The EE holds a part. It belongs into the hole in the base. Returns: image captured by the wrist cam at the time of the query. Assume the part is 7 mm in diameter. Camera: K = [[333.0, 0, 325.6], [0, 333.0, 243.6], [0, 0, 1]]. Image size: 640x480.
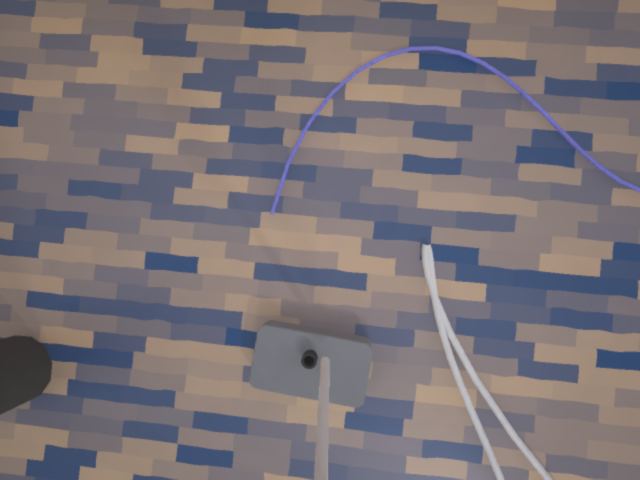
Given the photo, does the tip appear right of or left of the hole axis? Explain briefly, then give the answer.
Tip at (325, 360), hole at (308, 361)
Gap along the axis ≈ 5.7 mm
Pushed straight in, it lands at (325, 358)
Its miss has a component of 15.5 px right
Scale that way ≈ 1.25 px/mm
Offset = 15.5 / 1.25 = 12.4 mm
Answer: Right
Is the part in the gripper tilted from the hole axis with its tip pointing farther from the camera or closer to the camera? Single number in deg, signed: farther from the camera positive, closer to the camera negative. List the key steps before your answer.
If it were straight, the part would be seen about 18° from end-on
It's seen about 35° from end-on
Its back end leans 35 - 18 = 17° farther from the camera, so its tip points closer to the camera
Answer: -17
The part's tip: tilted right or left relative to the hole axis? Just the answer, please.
Left
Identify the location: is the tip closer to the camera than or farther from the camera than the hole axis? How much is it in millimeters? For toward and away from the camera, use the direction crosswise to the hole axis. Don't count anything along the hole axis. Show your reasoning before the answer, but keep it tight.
Tip at (325, 360), hole at (308, 361)
Gap along the axis ≈ 5.7 mm
Pushed straight in, it lands at (325, 358)
Its miss has a component of 7.2 px closer to the camera
Scale that way ≈ 1.25 px/mm
Offset = 7.2 / 1.25 = 5.8 mm
Answer: Closer, 5.8 mm
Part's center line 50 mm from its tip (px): (323, 407)
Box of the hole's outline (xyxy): [303, 355, 314, 366]
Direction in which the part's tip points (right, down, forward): [0.02, -0.27, 0.96]
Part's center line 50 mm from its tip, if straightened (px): (320, 385)
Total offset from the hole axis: 13.6 mm
